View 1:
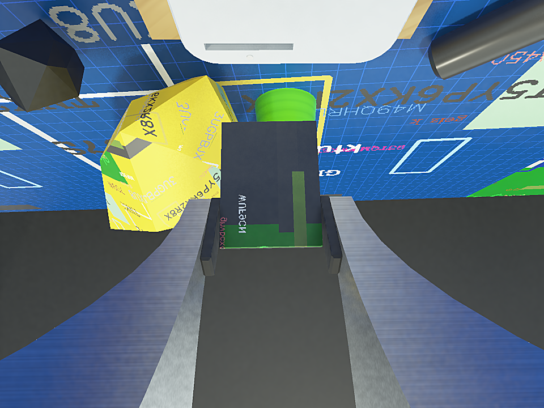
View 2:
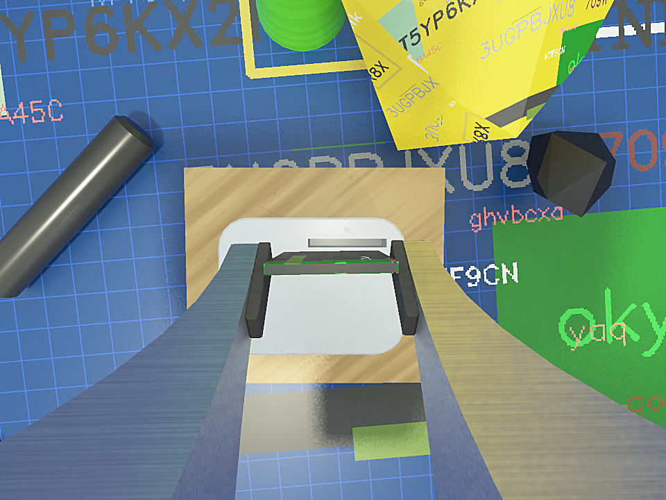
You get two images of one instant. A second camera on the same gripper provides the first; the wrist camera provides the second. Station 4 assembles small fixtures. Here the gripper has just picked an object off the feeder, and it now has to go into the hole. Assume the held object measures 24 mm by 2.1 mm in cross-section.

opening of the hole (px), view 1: [249, 46]
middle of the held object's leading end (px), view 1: [269, 122]
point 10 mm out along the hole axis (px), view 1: [249, 78]
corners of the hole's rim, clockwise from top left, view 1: [203, 43], [293, 43], [292, 50], [205, 50]
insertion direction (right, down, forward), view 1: [-0.02, -0.97, 0.23]
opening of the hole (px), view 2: [347, 243]
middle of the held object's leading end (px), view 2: [331, 255]
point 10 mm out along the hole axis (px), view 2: [348, 244]
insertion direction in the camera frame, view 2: [-0.01, -0.06, 1.00]
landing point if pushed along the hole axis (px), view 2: [331, 249]
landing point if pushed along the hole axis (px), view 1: [267, 41]
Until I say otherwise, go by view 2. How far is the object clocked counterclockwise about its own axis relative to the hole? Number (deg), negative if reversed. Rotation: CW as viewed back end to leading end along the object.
1
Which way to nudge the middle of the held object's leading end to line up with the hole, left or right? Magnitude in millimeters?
right, 5 mm
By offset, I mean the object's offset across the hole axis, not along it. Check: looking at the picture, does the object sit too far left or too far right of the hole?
Too far left
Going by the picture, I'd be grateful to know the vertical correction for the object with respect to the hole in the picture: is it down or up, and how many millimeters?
Up, 2 mm
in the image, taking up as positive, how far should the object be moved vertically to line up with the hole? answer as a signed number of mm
+2 mm
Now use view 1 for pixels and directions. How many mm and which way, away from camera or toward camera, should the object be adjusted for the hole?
2 mm away from the camera.
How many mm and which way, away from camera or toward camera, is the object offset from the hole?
2 mm toward the camera.
